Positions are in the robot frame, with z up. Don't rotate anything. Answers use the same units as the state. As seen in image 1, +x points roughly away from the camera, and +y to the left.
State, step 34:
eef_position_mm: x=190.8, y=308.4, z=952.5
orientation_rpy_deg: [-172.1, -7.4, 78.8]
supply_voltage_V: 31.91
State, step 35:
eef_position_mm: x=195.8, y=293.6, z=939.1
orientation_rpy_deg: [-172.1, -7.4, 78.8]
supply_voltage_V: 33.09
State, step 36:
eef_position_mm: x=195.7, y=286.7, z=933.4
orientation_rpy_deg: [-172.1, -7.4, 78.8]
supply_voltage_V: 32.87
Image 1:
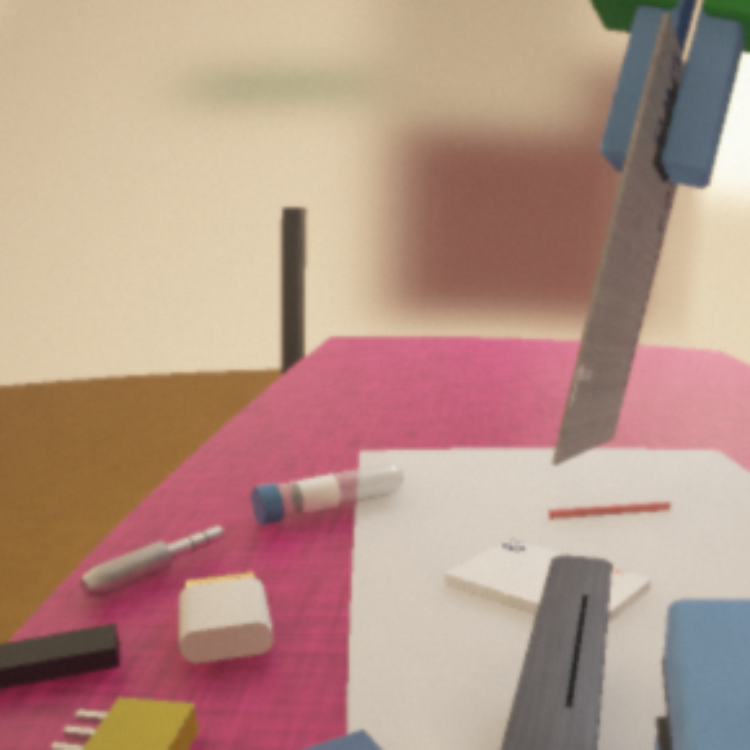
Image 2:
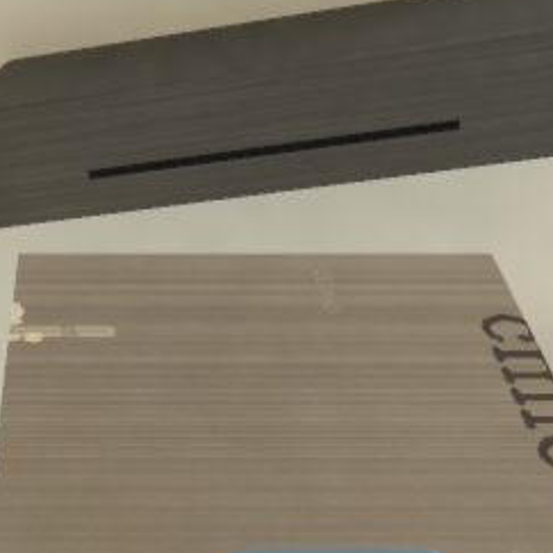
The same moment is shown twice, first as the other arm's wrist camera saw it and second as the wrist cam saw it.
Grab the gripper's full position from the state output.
x=195.7, y=286.7, z=933.4
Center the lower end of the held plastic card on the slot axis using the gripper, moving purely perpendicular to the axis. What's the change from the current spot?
x=0.3, y=-1.3, z=0.0
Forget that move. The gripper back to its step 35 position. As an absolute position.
x=195.8, y=293.6, z=939.1
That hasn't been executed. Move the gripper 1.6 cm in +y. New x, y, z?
x=195.7, y=302.7, z=933.4
